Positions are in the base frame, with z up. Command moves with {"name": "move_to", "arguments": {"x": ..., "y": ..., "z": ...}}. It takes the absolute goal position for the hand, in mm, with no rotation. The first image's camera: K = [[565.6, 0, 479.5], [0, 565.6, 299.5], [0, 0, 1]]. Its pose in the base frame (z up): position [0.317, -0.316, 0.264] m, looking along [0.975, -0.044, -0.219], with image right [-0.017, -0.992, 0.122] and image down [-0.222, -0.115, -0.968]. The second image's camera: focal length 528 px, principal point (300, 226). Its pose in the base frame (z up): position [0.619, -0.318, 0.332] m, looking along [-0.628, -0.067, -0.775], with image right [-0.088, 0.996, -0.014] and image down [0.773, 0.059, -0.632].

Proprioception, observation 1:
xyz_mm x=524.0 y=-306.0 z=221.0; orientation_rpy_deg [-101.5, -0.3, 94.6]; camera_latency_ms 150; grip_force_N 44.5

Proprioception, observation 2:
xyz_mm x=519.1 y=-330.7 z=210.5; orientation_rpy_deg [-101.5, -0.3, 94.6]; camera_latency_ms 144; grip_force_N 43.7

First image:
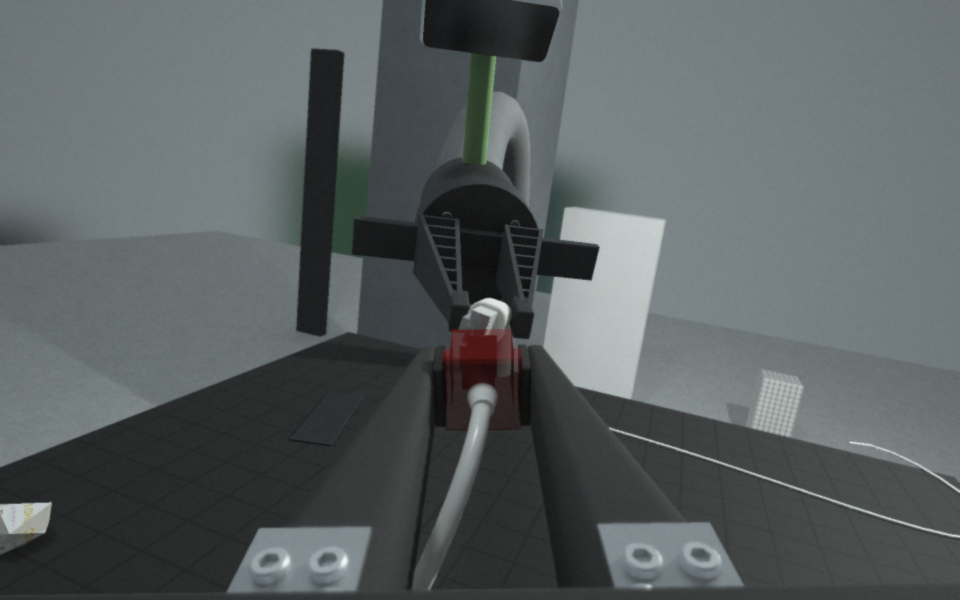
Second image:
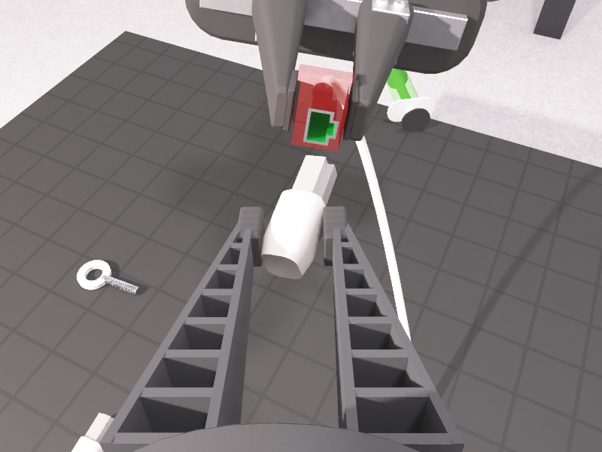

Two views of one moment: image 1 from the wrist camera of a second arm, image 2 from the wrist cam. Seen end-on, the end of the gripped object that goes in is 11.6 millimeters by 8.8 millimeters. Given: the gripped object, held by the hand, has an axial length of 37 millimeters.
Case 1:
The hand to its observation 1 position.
{"name": "move_to", "arguments": {"x": 524.0, "y": -306.0, "z": 221.0}}

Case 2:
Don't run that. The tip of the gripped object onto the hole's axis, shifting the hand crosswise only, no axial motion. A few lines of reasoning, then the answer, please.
Now at x=519.1 y=-330.7 z=210.5
Move by x=-0.1 y=-1.9 z=0.6
x: 519.1 - 0.1 = 519.0
y: -330.7 - 1.9 = -332.6
z: 210.5 + 0.6 = 211.1
Answer: {"name": "move_to", "arguments": {"x": 519.0, "y": -332.6, "z": 211.1}}
